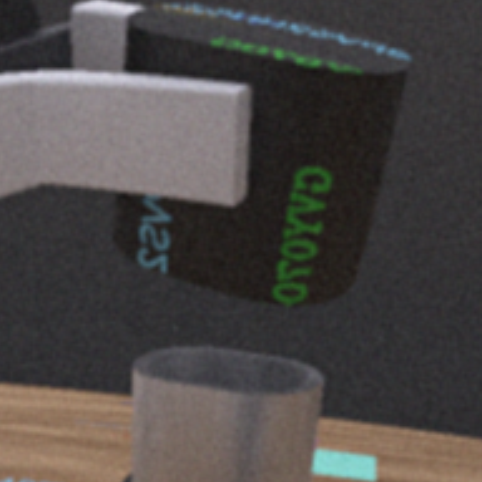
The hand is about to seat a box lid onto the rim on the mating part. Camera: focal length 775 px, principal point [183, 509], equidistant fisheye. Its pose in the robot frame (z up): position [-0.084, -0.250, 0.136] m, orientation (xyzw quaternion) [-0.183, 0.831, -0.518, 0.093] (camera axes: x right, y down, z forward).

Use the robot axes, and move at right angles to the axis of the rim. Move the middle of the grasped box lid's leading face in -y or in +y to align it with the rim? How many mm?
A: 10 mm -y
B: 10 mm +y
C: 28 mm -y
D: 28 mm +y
A

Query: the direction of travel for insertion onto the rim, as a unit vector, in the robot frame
[0.00, 0.00, -1.00]

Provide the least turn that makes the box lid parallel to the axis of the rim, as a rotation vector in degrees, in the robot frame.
[17, 12, 0]

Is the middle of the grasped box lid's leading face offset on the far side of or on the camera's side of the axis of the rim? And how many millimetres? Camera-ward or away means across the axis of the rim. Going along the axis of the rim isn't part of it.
camera's side, 10 mm

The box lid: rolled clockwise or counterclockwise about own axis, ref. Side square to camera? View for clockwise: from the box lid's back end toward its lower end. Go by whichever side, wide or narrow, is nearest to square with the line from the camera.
clockwise

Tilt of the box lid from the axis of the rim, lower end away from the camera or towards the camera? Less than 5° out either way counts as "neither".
away

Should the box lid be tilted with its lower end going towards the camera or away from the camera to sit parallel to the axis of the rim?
towards

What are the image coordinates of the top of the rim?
[227, 368]

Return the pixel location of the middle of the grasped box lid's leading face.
[236, 245]

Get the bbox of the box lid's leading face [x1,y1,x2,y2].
[112, 197, 357, 307]

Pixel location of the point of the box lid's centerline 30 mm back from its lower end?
[265, 58]

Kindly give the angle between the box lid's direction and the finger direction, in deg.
96°

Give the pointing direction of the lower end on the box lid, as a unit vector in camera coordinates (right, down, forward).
[-0.10, 0.68, 0.73]

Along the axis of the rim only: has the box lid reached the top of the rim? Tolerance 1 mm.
no

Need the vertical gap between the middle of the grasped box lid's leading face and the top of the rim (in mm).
23 mm

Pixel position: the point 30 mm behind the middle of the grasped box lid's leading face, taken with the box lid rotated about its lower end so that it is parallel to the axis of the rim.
[245, 52]

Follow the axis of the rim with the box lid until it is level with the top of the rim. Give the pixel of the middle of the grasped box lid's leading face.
[228, 386]
